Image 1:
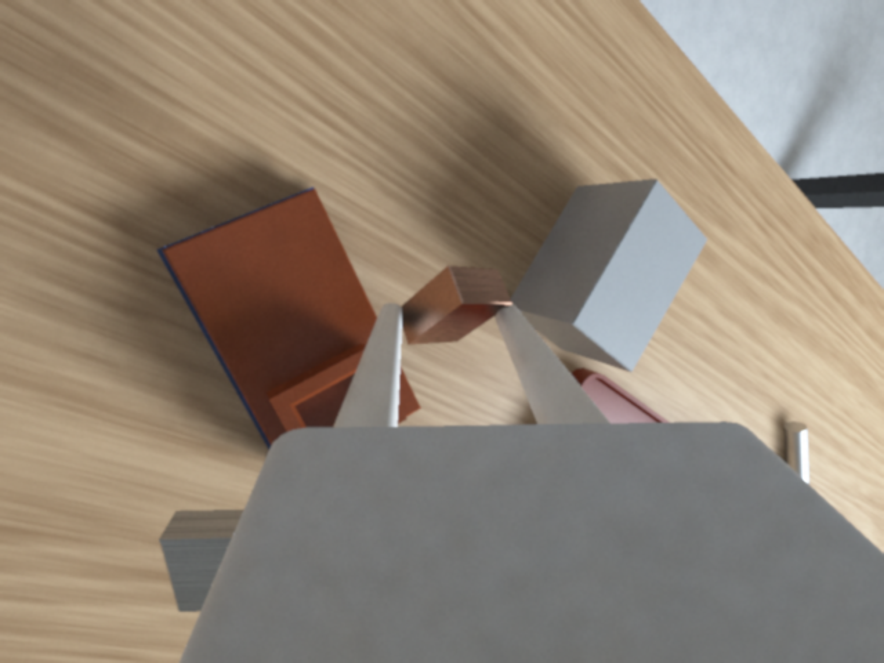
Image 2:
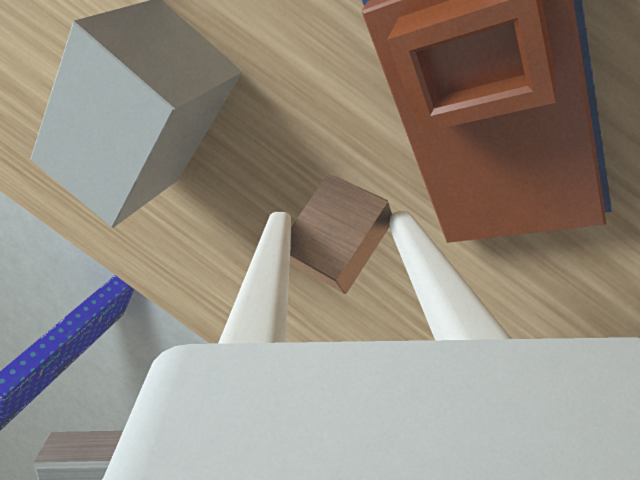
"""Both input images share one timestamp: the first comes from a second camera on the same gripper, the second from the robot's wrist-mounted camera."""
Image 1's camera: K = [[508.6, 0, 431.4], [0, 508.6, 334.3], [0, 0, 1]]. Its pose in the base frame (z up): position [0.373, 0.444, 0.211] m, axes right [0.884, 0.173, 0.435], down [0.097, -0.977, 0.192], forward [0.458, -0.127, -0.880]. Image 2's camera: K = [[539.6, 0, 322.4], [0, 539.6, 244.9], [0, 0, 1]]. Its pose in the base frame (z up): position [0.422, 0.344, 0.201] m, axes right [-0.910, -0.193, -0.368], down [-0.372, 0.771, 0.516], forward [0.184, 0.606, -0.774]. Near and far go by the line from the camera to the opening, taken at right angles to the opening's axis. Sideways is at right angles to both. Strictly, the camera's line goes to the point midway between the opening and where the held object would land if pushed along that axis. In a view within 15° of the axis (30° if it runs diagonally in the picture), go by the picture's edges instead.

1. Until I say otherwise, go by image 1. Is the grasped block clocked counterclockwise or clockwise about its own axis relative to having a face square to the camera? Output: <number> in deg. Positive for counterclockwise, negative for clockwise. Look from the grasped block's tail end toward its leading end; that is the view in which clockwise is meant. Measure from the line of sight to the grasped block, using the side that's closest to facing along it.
-26

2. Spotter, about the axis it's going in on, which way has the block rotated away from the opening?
Clockwise

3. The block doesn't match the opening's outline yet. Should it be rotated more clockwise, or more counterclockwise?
It should be rotated more counterclockwise.

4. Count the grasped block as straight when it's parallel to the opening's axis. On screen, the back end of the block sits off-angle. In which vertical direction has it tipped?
Up

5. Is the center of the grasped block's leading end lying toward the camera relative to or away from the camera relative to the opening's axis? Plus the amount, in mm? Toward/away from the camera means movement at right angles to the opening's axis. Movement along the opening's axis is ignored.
9.3 mm away

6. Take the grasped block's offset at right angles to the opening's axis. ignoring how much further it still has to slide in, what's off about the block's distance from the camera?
it's too far

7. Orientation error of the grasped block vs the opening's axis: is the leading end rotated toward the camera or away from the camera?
toward

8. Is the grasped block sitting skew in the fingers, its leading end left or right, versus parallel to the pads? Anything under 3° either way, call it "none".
left
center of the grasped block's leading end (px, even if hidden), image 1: [427, 326]
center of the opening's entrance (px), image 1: [341, 409]
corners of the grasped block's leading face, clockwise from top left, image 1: [397, 311], [444, 311], [454, 341], [407, 343]
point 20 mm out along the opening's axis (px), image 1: [354, 420]
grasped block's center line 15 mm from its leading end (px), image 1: [456, 304]
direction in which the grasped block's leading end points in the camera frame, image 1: [-0.58, 0.43, 0.69]
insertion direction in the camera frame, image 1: [-0.37, -0.04, 0.93]
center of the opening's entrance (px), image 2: [470, 70]
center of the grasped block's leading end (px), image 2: [362, 195]
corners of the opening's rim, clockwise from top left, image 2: [414, 54], [513, 24], [527, 88], [433, 110]
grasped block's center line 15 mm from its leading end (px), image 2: [334, 237]
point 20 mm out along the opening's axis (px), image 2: [461, 105]
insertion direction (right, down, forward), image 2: [0.30, -0.66, 0.69]
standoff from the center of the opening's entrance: 27.2 mm
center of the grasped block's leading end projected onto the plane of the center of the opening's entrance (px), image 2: [383, 145]
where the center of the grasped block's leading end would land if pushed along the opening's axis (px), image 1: [400, 325]

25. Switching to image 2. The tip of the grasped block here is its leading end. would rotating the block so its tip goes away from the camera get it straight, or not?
yes

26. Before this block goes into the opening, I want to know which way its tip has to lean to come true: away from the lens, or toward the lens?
Away from the lens
